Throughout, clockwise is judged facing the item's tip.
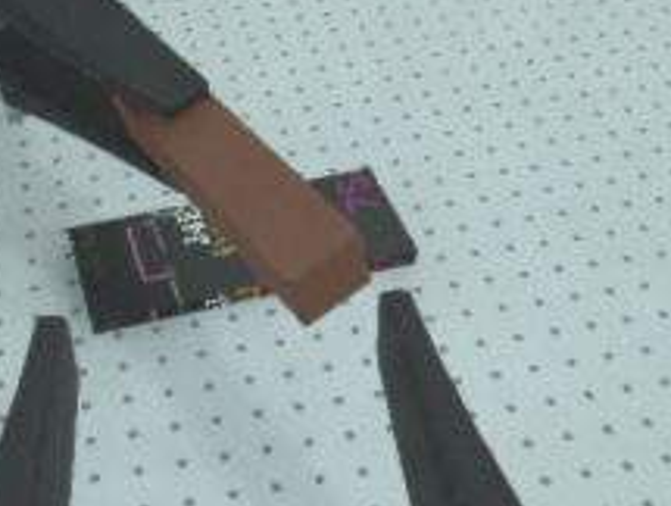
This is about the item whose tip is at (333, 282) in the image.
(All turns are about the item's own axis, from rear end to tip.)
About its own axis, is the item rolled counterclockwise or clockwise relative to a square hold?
Counterclockwise
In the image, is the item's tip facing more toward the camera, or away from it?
Toward
